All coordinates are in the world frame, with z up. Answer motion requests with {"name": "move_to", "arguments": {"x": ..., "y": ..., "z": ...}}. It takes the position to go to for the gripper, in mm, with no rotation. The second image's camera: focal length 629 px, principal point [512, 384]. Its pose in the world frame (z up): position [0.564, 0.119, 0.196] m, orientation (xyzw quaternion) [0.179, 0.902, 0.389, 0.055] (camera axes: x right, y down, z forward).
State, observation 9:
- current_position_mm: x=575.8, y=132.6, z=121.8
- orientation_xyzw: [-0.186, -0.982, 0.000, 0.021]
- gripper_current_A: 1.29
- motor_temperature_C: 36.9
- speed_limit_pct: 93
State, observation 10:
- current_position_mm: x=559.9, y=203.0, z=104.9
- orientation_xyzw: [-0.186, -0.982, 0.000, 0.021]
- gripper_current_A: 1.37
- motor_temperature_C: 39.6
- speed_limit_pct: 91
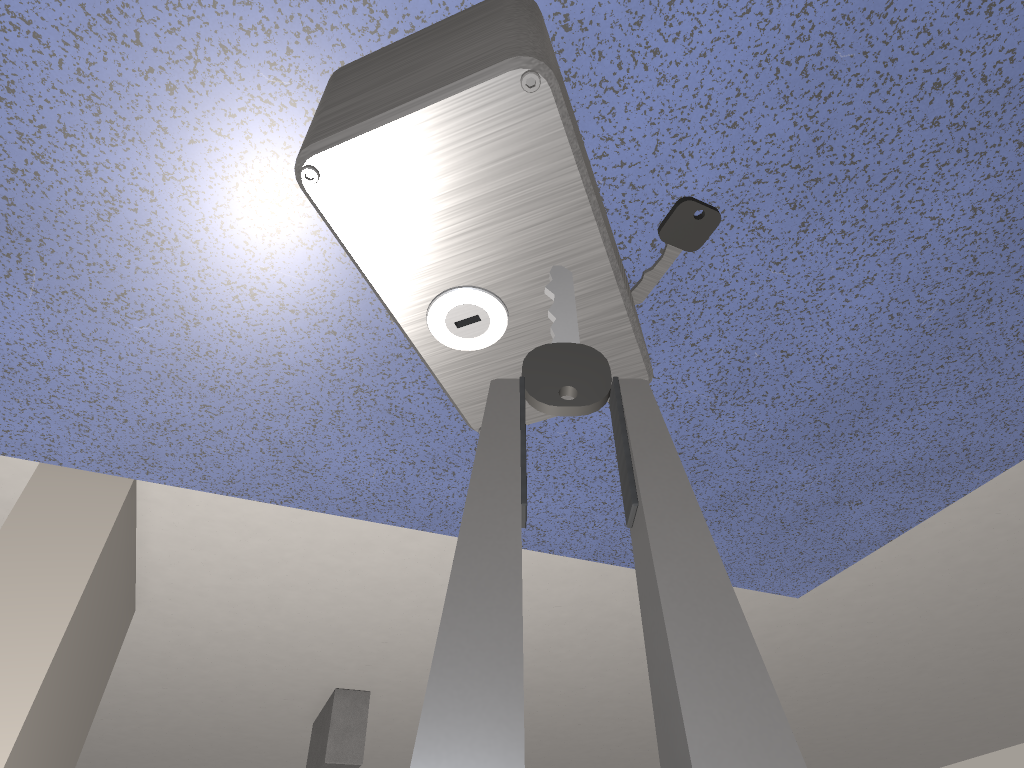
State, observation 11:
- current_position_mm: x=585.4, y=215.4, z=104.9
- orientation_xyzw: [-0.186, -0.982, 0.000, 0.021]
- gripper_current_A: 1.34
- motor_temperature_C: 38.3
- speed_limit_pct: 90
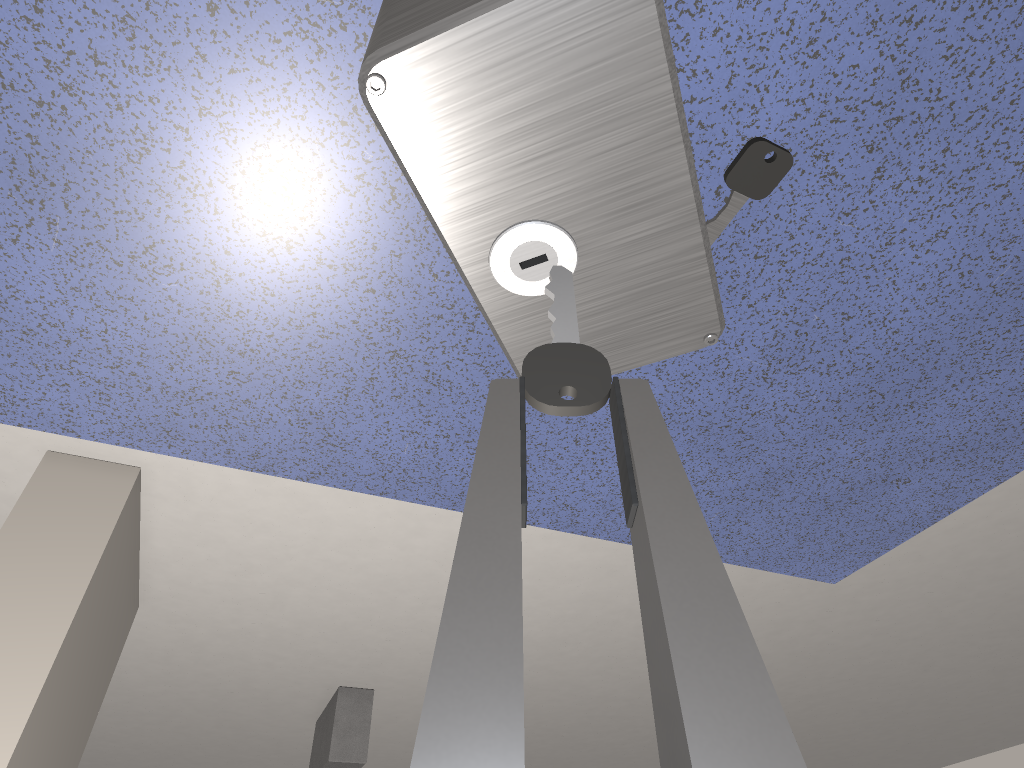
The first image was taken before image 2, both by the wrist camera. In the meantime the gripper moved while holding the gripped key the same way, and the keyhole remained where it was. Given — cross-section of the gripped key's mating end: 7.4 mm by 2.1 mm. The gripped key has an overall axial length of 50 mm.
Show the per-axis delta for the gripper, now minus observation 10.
x=25.5, y=12.4, z=0.0

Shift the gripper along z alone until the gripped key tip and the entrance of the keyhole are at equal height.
{"name": "move_to", "arguments": {"x": 585.4, "y": 215.4, "z": 97.1}}
